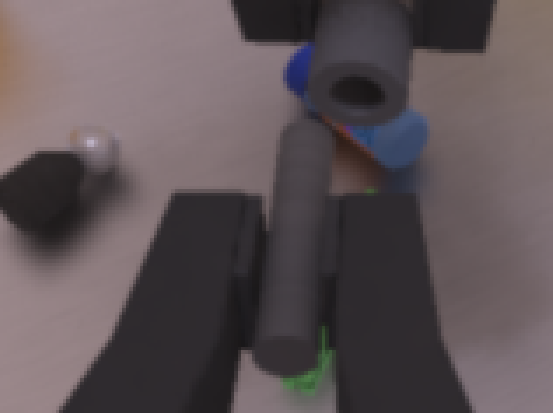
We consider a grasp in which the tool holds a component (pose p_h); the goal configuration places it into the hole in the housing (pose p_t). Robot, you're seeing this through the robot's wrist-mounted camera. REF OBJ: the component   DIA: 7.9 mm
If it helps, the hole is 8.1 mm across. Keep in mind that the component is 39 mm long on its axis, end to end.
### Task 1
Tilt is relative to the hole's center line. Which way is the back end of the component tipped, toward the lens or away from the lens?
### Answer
Toward the lens
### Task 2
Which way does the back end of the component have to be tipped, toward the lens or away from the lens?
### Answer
Away from the lens
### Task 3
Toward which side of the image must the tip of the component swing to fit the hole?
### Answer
Right
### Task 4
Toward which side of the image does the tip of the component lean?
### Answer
Left
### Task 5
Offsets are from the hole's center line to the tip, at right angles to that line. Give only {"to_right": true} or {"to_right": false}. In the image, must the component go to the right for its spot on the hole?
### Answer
{"to_right": true}
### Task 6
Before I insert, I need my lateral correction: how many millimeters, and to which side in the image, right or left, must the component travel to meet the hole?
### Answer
6.3 mm, right
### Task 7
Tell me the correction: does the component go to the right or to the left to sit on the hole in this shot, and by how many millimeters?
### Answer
To the right, 6.3 millimeters
